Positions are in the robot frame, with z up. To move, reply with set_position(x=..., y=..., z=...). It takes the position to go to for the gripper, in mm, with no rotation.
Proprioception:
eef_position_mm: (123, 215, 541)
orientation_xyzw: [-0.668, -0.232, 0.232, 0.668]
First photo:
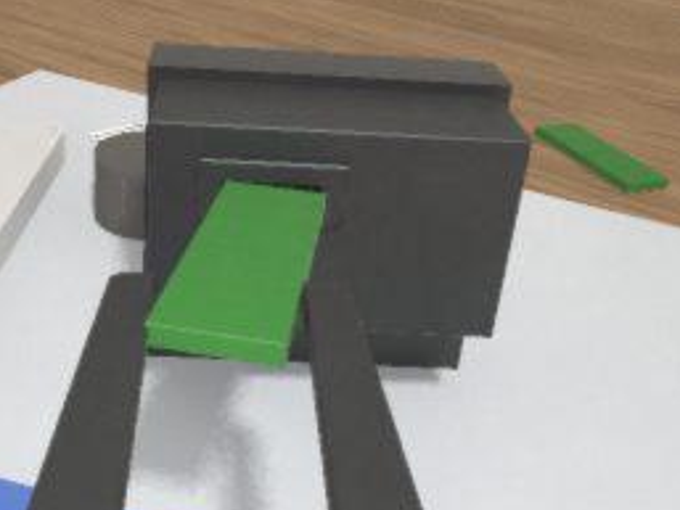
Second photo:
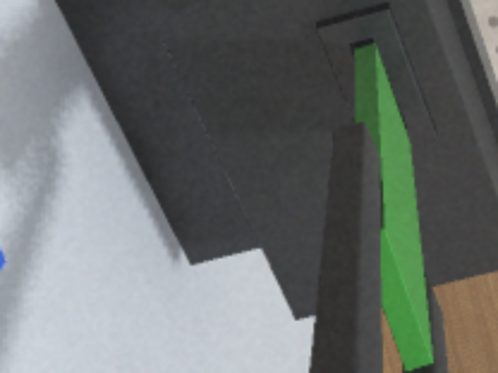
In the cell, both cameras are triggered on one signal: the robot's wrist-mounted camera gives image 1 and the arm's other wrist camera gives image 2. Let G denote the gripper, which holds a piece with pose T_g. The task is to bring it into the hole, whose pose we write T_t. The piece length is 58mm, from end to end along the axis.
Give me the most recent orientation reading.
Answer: [-0.668, -0.232, 0.232, 0.668]
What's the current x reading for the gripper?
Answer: 123 mm
